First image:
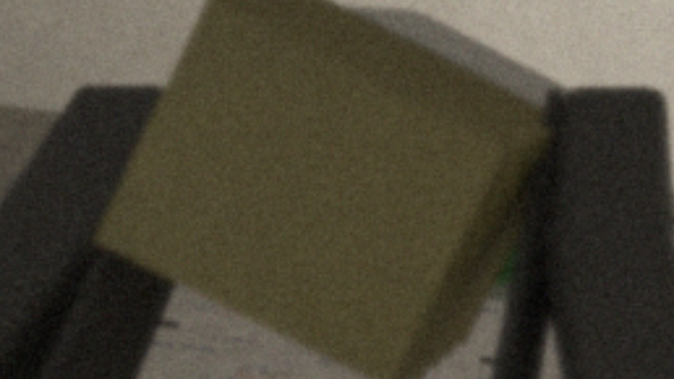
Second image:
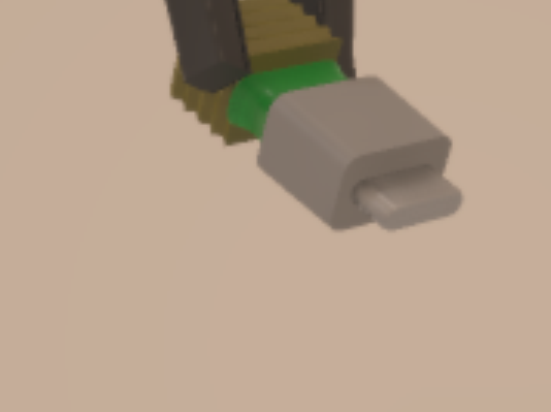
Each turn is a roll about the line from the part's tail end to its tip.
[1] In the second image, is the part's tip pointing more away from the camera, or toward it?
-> toward

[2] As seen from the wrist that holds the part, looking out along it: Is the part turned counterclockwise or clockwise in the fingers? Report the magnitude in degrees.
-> clockwise, 27°

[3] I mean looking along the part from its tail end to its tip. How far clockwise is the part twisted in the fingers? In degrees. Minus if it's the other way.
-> 27

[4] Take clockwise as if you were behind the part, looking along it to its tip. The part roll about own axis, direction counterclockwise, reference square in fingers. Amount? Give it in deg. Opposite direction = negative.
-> -27
